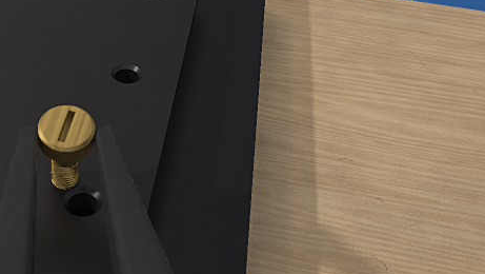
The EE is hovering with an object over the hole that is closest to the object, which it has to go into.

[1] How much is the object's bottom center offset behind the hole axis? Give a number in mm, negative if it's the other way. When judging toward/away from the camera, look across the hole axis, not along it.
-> 8
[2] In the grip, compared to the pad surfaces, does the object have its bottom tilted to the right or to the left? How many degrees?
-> 0°
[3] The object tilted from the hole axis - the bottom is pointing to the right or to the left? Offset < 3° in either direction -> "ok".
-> ok
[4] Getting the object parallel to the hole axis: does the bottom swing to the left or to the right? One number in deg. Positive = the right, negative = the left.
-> 1
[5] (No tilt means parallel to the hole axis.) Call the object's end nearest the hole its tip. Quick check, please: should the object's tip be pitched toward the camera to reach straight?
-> Yes
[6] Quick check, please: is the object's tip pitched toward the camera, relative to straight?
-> No
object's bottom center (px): [64, 178]
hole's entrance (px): [83, 201]
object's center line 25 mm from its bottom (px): [66, 127]
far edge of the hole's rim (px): [83, 189]
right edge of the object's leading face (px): [77, 178]
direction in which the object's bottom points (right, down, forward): [-0.07, 0.69, 0.72]
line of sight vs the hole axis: 41°
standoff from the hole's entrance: 1 mm
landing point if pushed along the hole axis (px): [64, 180]
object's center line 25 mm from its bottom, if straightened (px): [65, 113]
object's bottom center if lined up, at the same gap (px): [83, 199]
